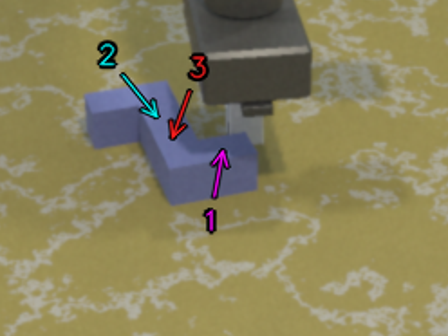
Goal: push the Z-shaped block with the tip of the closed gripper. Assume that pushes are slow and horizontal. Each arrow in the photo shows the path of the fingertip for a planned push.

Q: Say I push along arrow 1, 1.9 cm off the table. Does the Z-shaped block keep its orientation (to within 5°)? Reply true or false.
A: false
